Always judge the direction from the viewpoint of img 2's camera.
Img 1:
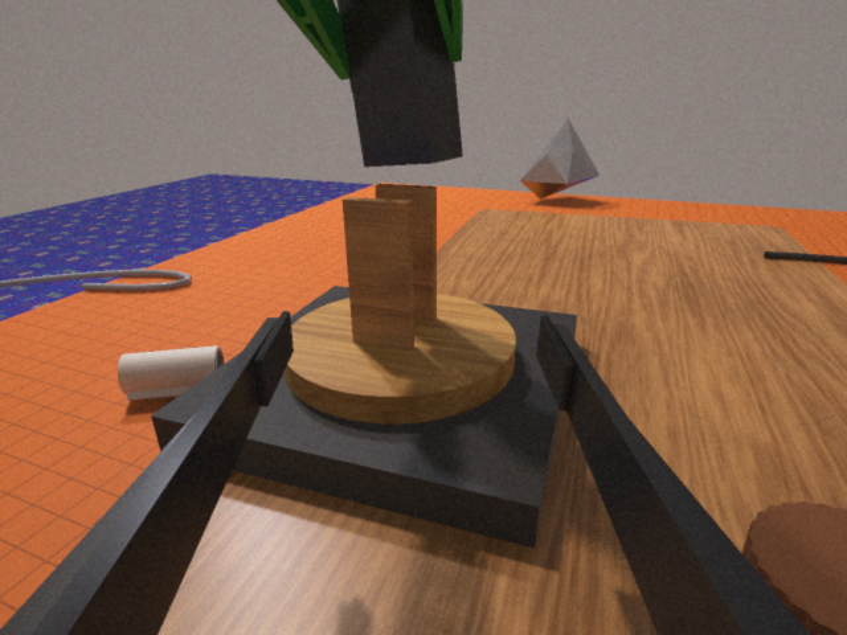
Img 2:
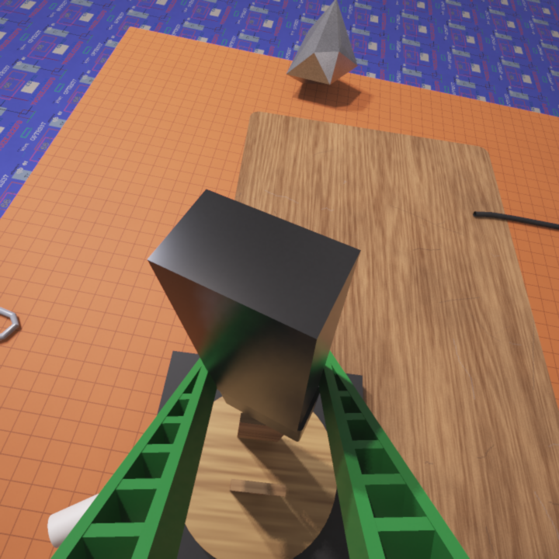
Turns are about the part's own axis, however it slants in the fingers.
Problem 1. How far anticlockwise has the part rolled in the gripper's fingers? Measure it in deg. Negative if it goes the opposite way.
-28
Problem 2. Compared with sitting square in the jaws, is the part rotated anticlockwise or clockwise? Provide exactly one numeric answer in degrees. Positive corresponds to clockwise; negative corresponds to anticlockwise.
28
